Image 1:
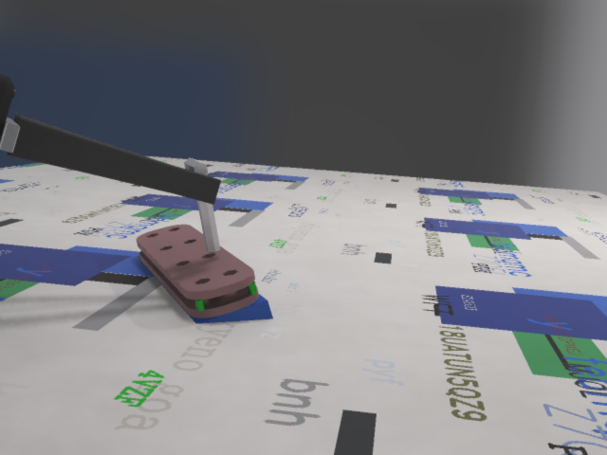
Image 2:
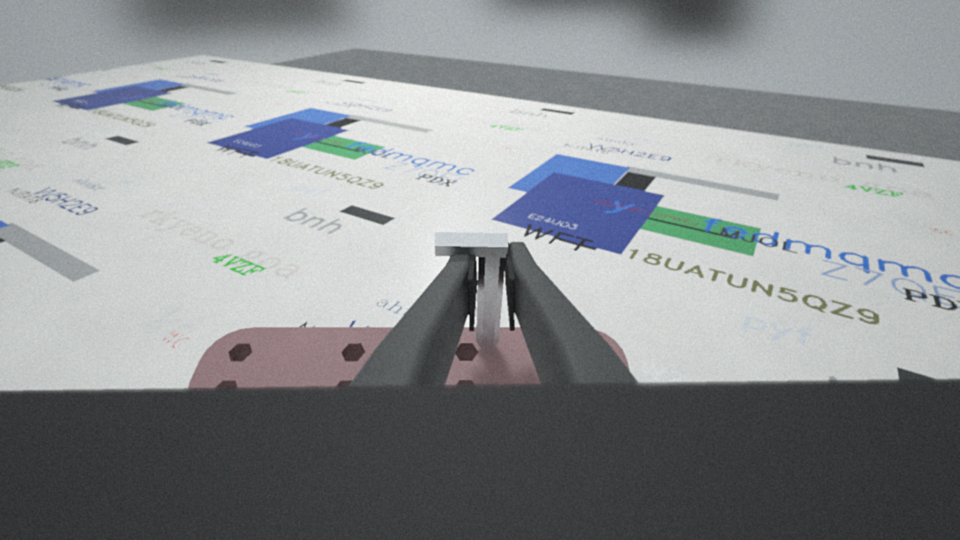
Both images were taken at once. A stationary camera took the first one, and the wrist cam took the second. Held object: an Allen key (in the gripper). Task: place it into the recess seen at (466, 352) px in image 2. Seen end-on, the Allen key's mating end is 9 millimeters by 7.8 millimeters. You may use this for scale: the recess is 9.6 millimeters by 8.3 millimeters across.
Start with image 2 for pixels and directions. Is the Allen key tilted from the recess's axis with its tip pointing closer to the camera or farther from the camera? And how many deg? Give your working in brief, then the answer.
If it were straight, the Allen key would be seen about 34° from end-on
It's seen about 36° from end-on
Its back end leans 36 - 34 = 2° farther from the camera, so its tip points closer to the camera
Answer: 2° closer
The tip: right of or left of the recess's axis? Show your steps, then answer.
Tip at [487, 341], recess at [466, 352]
Gap along the axis ≈ 4.5 mm
Pushed straight in, it lands at [487, 348]
Its miss has a component of 21.0 px right
Scale that way ≈ 2.53 px/mm
Offset = 21.0 / 2.53 = 8.3 mm
Answer: right
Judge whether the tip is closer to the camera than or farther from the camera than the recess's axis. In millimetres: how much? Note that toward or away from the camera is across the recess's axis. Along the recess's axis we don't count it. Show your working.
Image 2: tip at [487, 341], recess at [466, 352]
Image 1: tip at [213, 250], recess at [208, 255]
Let g be the gap along the axis, d the offset away from image 2's camera, and s the offset to the right in image 2
s ≈ 8.3 mm
In image 2 it looks 3.5 mm out along the axis: 0.55 g + 0.84 d - 0.03 s = 3.5
In image 1 it looks 2.2 mm out along the axis: 0.96 g + 0.07 d - 0.27 s = 2.2
Solving: g = 4.5 mm, d = 1.5 mm
Answer: 1.5 mm farther
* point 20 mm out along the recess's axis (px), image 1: [201, 225]
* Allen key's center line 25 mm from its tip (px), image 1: [206, 211]
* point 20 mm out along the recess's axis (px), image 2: [464, 321]
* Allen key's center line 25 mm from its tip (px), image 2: [489, 299]
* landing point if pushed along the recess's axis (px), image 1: [214, 257]
